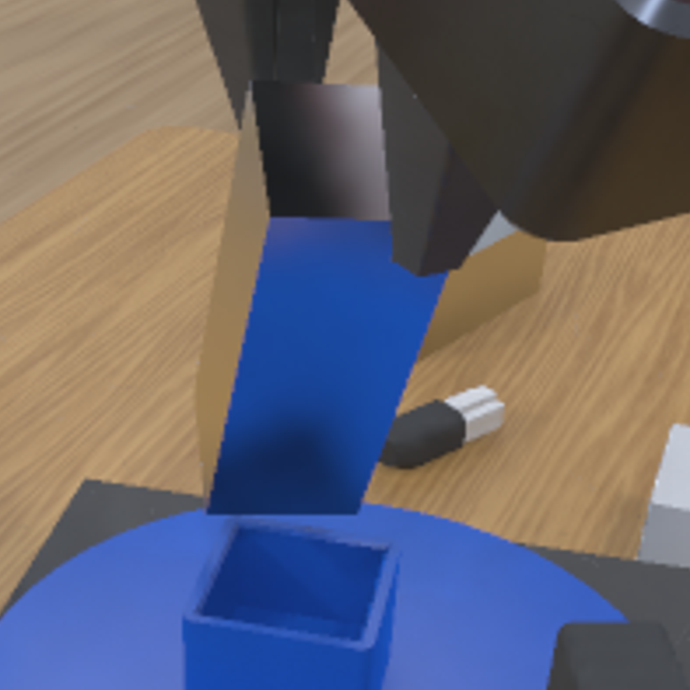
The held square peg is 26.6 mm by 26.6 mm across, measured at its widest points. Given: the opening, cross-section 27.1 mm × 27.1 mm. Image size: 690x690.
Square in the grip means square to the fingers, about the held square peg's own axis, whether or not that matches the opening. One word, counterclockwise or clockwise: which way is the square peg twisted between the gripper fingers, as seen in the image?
clockwise
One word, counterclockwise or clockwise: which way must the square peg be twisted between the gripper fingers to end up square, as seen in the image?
counterclockwise
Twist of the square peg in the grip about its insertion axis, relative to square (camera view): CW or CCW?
CW
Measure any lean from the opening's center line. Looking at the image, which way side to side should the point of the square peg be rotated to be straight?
Right
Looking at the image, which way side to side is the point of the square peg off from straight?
Left
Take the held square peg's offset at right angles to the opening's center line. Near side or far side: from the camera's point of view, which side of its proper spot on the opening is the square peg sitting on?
Far side
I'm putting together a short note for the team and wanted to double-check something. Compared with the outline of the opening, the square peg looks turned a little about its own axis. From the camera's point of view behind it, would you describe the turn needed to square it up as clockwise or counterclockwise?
Clockwise
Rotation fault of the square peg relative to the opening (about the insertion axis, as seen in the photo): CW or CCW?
CCW
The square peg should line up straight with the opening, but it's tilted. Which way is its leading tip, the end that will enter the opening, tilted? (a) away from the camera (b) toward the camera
a
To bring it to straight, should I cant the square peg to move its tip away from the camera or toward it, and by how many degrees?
Tip toward the camera, 21°
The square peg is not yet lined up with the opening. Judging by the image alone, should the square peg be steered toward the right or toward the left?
Toward the right
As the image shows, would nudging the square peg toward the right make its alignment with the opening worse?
No
